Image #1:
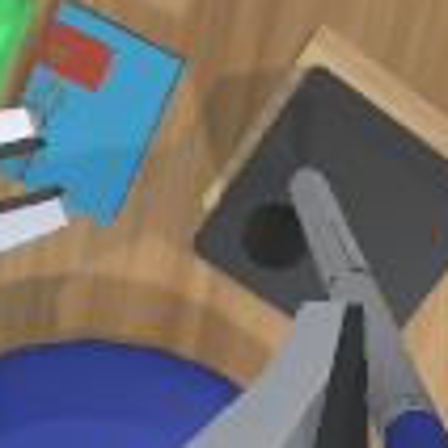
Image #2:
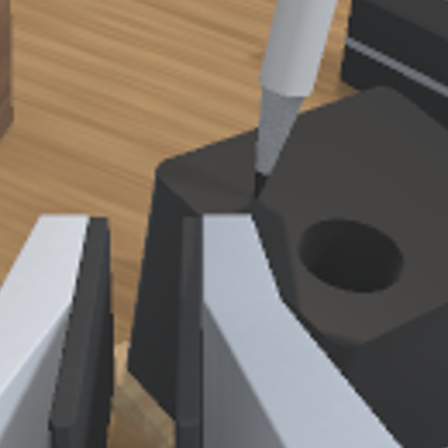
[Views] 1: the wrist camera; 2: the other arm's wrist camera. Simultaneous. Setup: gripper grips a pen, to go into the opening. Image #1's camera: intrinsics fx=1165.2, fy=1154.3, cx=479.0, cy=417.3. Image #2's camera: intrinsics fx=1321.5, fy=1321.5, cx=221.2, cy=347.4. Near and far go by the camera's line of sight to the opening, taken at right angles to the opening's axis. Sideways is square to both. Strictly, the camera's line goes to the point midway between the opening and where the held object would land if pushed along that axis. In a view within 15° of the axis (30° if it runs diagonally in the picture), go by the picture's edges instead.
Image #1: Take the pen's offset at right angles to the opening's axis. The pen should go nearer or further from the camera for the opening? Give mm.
Further, 15.5 mm.
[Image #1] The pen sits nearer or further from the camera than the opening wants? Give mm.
Nearer, 15.5 mm.
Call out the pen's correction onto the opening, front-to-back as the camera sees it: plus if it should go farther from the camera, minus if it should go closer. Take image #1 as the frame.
+15.5 mm
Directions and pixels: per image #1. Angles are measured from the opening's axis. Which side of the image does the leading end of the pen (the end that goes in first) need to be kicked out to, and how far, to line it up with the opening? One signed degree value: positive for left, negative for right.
-11°
